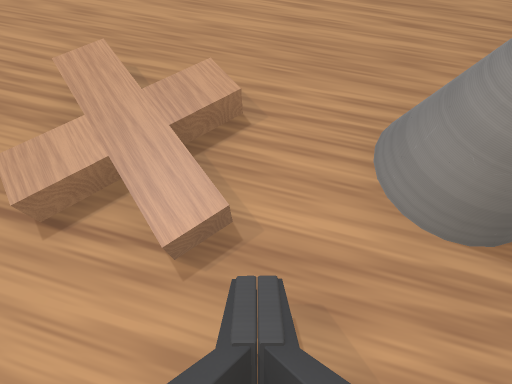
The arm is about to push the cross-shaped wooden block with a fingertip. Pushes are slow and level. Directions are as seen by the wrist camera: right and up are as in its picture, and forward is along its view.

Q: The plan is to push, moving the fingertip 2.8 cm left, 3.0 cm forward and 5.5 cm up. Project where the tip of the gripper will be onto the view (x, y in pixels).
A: (193, 152)

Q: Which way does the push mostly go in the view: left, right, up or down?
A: up

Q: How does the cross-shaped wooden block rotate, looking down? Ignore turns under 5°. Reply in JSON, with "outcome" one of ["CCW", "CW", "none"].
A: {"outcome": "CCW"}
